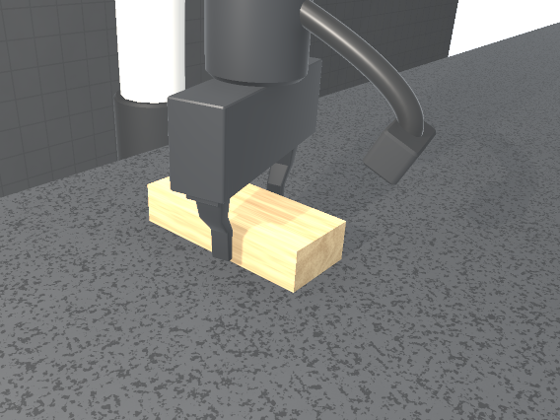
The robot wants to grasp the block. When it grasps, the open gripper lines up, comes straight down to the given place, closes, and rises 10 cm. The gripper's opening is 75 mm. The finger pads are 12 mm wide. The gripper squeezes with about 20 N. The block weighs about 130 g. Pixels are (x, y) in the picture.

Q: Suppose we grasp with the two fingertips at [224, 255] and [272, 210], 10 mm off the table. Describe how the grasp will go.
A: It's held firmly, and lifts cleanly.
